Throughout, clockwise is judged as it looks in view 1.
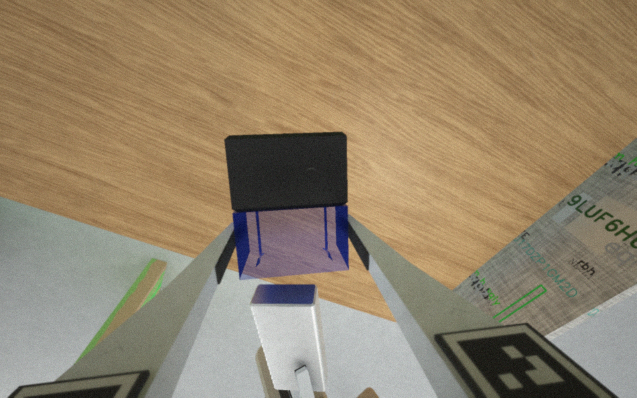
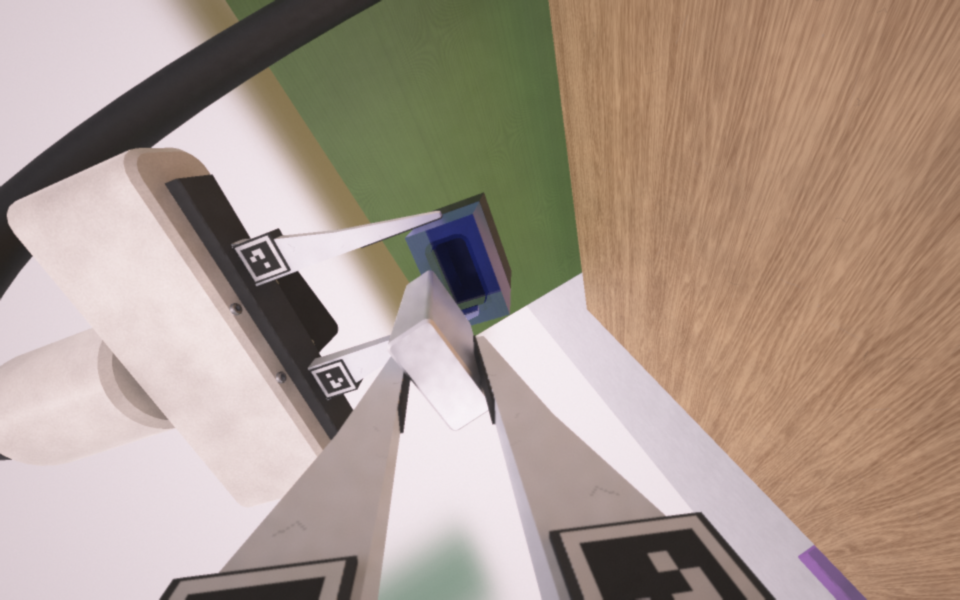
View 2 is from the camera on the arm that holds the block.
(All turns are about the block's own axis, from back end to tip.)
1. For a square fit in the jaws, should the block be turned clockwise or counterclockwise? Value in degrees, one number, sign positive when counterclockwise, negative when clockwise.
31
